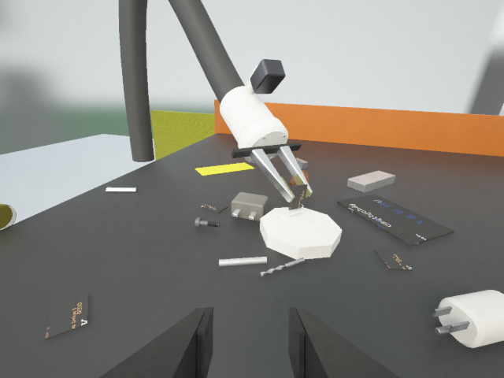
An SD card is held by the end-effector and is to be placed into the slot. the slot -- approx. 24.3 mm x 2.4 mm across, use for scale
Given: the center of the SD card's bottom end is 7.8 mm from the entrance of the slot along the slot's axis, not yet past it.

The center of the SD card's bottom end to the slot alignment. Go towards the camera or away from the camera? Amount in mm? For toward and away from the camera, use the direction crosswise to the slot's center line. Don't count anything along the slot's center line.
Unclear from this view: somewhere between 4 mm towards and 8 mm away. I'd look again from closer, or from another side.
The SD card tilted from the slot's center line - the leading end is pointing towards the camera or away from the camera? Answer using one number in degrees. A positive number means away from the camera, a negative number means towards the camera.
-3.3
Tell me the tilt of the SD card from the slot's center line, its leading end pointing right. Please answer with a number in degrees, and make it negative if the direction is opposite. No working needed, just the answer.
-3.0
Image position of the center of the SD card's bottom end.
(295, 208)
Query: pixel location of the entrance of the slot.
(296, 214)
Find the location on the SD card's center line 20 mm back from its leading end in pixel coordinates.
(298, 194)
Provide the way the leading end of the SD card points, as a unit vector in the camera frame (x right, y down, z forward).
[-0.11, 0.94, 0.34]
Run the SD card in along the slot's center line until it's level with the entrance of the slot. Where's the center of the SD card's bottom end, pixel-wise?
(295, 214)
